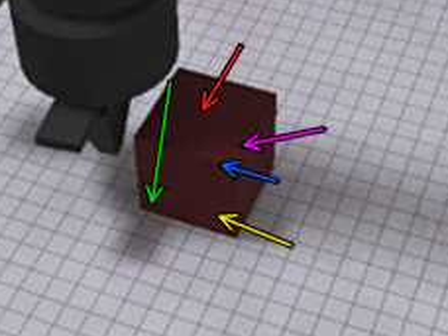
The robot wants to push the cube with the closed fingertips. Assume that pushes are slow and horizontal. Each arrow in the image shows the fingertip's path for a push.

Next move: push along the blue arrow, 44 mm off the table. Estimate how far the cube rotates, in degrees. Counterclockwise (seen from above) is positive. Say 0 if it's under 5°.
-14
